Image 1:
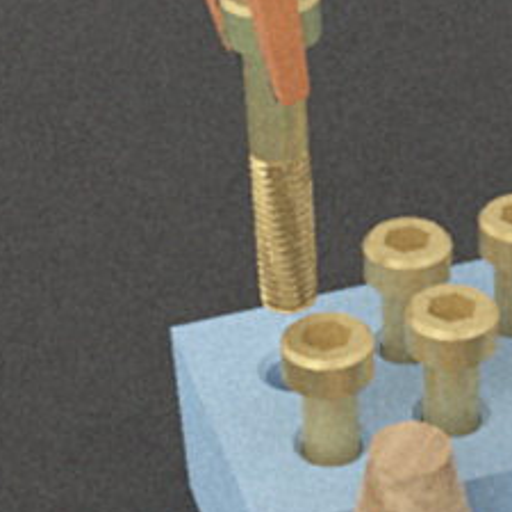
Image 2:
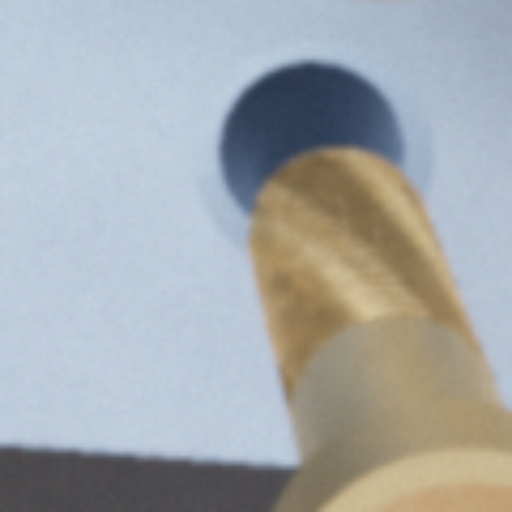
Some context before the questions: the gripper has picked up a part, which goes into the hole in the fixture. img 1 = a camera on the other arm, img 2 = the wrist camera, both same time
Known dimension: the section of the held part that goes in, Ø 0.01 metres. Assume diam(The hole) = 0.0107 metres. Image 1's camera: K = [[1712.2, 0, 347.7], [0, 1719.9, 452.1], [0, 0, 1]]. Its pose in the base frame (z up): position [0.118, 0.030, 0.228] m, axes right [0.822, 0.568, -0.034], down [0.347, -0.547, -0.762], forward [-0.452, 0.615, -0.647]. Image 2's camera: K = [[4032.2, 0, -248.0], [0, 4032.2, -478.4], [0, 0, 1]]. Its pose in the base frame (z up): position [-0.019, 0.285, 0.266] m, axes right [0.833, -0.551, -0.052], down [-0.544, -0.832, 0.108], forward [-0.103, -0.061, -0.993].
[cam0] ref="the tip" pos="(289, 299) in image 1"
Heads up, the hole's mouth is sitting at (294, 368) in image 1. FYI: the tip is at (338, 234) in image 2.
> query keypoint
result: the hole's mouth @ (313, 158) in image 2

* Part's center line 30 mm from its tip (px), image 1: (279, 148)
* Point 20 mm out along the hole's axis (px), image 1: (288, 276)
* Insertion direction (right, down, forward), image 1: [0.03, 0.76, 0.65]
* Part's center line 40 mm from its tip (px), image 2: (420, 492)
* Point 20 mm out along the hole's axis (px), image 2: (346, 259)
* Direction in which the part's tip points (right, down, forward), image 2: [0.05, -0.11, 0.99]
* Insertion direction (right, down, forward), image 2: [0.05, -0.11, 0.99]
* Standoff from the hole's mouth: 15.2 mm
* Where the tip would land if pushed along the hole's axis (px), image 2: (313, 159)
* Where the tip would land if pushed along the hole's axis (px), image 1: (294, 368)
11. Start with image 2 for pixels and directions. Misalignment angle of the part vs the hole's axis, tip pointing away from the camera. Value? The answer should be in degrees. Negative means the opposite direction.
0
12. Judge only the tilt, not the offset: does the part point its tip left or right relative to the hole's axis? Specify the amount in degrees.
0°
